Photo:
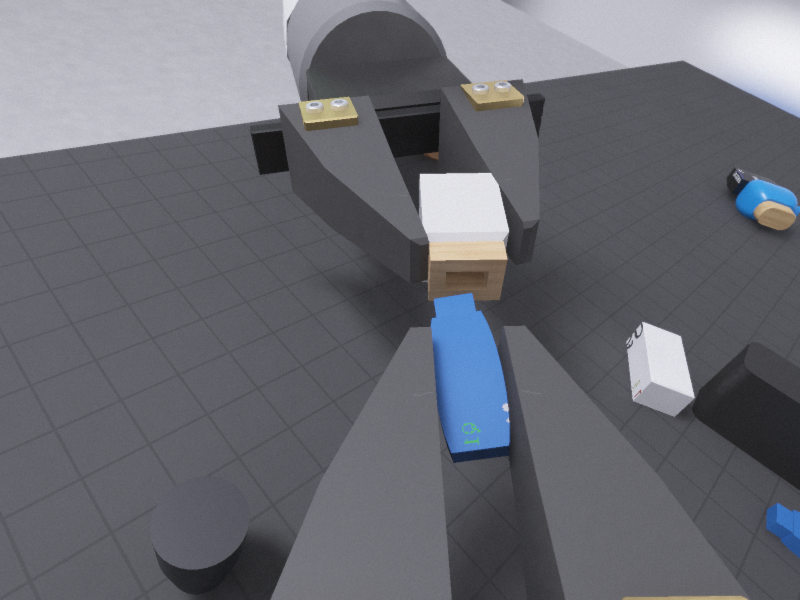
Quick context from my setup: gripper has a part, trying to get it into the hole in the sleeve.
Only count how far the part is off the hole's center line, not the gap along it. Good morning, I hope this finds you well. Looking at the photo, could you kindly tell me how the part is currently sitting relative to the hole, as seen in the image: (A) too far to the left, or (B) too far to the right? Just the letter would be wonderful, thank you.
A
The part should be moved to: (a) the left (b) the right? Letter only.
b
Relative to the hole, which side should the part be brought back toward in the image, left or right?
Right
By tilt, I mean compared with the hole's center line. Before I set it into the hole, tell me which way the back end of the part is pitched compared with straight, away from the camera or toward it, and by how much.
Away from the camera by 6°
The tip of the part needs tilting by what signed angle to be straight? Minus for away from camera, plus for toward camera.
-6°
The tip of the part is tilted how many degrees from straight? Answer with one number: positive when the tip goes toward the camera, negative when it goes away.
+6°
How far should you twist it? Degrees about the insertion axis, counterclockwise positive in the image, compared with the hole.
-8
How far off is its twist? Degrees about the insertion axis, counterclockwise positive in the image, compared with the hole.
+8
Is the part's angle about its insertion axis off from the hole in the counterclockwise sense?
Yes.
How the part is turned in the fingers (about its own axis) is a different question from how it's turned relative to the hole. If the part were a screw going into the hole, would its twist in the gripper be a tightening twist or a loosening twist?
It would be a loosening twist of 8 degrees.
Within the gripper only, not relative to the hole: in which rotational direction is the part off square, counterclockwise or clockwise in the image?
Counterclockwise
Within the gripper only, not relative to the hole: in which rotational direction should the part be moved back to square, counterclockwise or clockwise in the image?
Clockwise
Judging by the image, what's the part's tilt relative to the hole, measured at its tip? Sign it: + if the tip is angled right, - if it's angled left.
-3°
